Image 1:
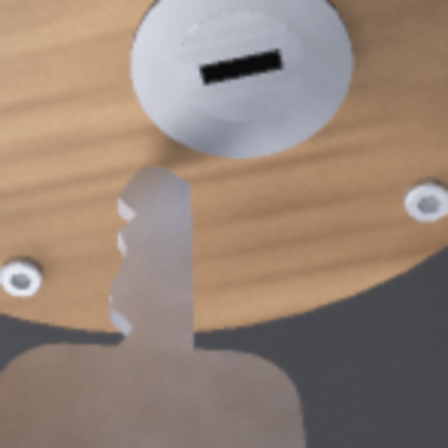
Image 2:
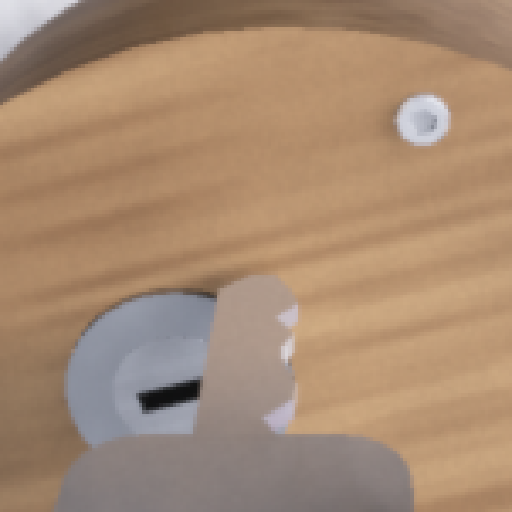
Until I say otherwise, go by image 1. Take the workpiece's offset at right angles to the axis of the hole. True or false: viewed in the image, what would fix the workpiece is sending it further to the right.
True
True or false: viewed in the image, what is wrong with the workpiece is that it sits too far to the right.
False
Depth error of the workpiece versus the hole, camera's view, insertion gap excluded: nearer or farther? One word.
farther
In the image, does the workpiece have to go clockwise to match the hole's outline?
No.
